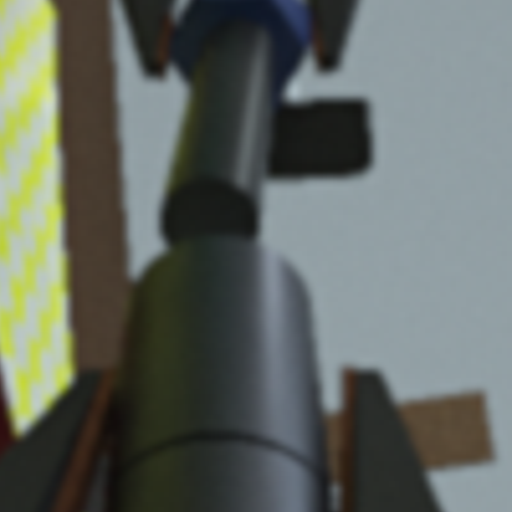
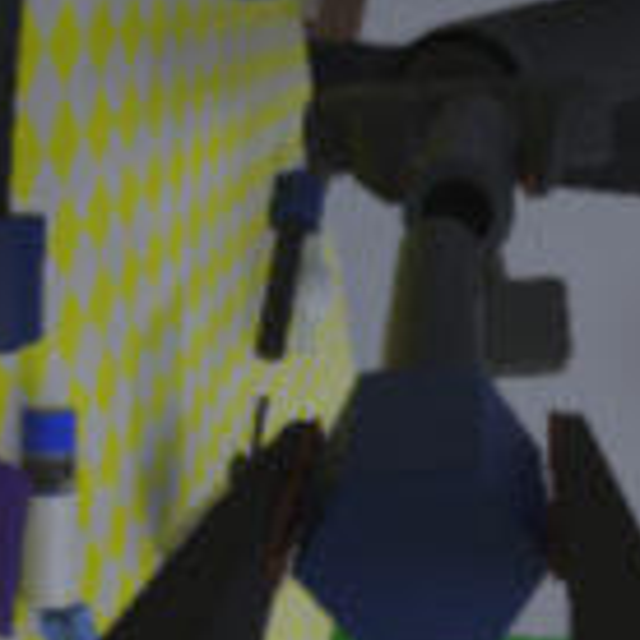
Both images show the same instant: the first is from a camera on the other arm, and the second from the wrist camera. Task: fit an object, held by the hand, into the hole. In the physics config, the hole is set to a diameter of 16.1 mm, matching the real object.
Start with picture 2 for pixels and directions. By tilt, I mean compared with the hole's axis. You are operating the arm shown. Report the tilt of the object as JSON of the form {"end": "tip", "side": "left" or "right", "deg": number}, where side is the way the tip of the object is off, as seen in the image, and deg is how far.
{"end": "tip", "side": "left", "deg": 3.4}
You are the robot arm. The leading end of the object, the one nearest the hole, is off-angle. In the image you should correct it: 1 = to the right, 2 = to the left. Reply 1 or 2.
1
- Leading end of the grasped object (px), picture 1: [209, 223]
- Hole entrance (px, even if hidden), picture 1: [219, 318]
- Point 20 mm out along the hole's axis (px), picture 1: [219, 244]
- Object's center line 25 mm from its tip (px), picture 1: [220, 154]
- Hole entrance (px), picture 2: [457, 213]
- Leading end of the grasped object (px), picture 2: [438, 255]
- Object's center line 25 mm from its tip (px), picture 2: [435, 306]
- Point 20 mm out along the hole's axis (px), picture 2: [450, 244]
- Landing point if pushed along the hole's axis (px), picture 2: [449, 211]
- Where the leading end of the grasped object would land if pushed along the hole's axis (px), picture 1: [206, 323]
